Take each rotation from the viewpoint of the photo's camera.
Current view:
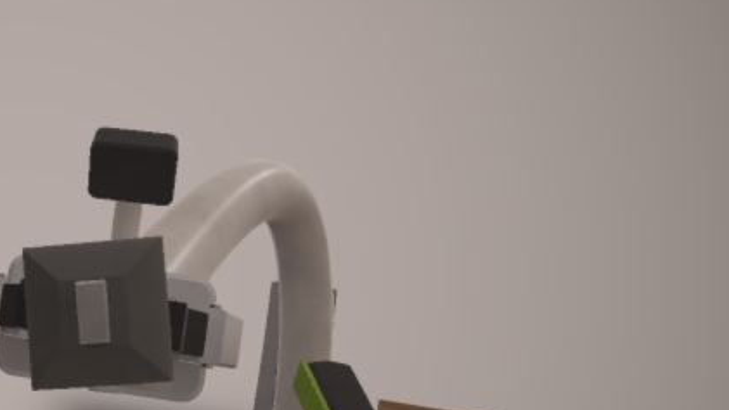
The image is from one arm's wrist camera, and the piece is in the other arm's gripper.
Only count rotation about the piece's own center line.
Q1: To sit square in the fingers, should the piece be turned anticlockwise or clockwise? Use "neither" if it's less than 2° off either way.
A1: clockwise
